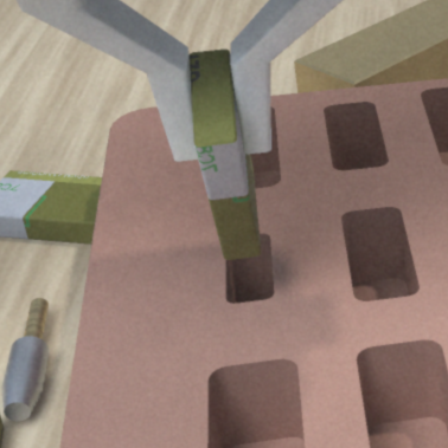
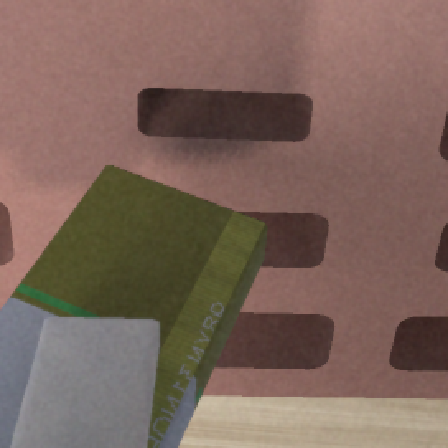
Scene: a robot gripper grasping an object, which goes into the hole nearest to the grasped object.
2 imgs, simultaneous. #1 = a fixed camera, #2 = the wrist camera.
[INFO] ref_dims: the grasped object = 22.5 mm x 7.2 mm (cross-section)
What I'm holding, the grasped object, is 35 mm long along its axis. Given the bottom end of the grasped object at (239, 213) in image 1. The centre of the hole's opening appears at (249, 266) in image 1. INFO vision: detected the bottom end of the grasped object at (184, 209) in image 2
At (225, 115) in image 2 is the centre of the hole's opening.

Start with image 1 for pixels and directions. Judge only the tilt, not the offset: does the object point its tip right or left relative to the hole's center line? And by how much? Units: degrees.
Right, 2°
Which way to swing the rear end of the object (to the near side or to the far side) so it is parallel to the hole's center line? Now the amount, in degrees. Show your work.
If it were straight, the object would be seen about 59° from end-on
It's seen about 37° from end-on
Its rear end leans 59 - 37 = 22° to the near side, so its tip points to the far side
Answer: Far side, 22°
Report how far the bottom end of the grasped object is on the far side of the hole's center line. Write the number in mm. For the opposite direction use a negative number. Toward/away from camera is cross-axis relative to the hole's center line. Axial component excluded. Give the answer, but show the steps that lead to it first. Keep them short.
Image 1: tip at (239, 213), hole at (249, 266)
Image 2: tip at (184, 209), hole at (225, 115)
Let g be the gap along the axis, d the offset away from image 1's camera, and s the offset to the right in image 1
s ≈ -0.3 mm
In image 1 it looks 10.9 mm out along the axis: 0.83 g + 0.56 d = 10.9
In image 2 it looks -4.2 mm across the axis (right is positive): 1.0 d + 0.07 s = -4.2
Solving: g = 16.0 mm, d = -4.2 mm
Answer: -4.2
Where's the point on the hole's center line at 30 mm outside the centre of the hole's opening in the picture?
(229, 141)
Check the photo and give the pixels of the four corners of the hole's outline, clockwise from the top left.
(225, 237), (270, 232), (274, 298), (226, 304)
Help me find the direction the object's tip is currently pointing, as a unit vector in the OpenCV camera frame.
[-0.05, 0.58, 0.81]
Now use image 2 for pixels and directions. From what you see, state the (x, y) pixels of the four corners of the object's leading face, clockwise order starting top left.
(106, 160), (269, 221), (265, 260), (107, 199)
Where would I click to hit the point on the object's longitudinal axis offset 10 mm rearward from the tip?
(145, 276)
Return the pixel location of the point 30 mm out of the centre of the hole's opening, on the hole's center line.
(210, 317)
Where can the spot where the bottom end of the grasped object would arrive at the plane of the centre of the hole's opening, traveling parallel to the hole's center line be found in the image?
(195, 114)
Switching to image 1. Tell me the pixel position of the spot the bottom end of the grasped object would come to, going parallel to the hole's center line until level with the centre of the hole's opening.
(249, 278)
